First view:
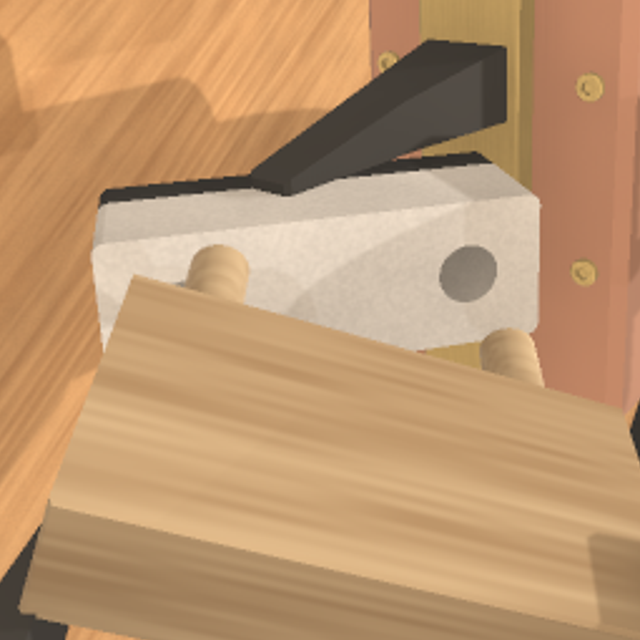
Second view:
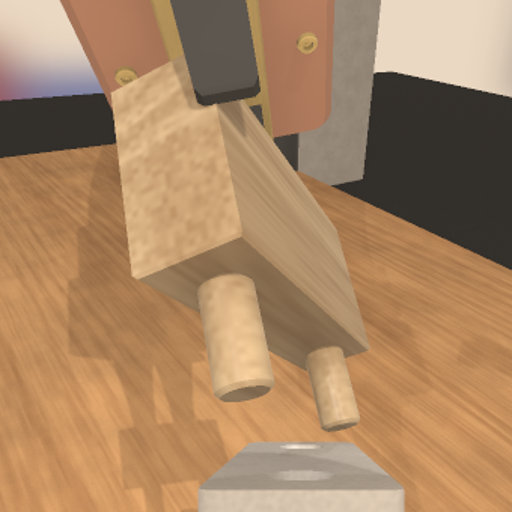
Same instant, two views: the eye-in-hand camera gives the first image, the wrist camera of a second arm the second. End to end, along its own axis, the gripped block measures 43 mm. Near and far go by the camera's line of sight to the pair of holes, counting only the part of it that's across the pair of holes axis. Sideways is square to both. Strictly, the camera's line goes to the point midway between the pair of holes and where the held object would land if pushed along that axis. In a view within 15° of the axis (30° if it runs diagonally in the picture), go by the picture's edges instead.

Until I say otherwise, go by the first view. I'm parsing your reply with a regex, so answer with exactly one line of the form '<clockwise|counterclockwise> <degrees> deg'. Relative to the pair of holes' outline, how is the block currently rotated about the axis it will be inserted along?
clockwise 20 deg
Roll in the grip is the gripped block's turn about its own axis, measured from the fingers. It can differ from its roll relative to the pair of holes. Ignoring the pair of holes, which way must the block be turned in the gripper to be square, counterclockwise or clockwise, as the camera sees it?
It must be turned counterclockwise in the gripper.
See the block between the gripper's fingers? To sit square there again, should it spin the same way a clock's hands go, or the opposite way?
It should spin the opposite way to a clock's hands, by 20°.
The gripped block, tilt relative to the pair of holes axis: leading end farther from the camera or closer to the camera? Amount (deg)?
Closer, 7°
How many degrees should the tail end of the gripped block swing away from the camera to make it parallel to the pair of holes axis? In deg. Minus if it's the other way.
-7
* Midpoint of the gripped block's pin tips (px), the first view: (367, 307)
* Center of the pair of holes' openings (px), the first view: (331, 292)
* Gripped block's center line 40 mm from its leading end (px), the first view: (366, 598)
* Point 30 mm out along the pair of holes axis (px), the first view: (389, 414)
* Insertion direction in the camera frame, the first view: [-0.25, -0.26, 0.93]
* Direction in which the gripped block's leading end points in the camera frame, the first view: [-0.01, -0.48, 0.88]
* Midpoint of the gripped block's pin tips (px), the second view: (303, 414)
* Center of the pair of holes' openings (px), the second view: (301, 457)
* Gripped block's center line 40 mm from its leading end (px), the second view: (253, 190)
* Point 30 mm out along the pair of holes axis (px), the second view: (301, 263)
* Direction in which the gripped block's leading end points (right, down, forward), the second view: [0.22, 0.90, -0.37]
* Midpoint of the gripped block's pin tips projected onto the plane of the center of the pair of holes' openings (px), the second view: (303, 460)
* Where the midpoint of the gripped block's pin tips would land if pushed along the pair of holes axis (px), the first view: (356, 286)
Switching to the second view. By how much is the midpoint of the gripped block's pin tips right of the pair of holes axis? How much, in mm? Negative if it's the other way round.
0.4
